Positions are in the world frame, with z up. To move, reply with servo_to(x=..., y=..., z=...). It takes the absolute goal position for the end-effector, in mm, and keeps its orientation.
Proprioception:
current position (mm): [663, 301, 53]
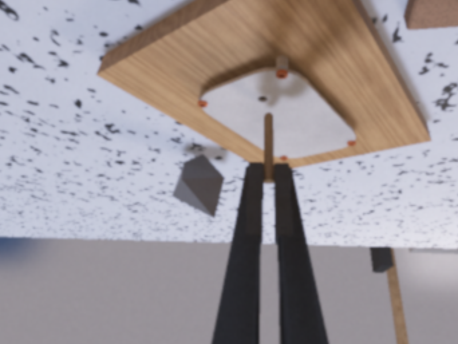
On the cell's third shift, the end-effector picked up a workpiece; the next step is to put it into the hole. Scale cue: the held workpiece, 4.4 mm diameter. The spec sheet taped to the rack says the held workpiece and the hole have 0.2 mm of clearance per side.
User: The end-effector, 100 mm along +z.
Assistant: servo_to(x=663, y=301, z=153)
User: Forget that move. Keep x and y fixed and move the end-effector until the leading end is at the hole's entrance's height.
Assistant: servo_to(x=663, y=301, z=49)
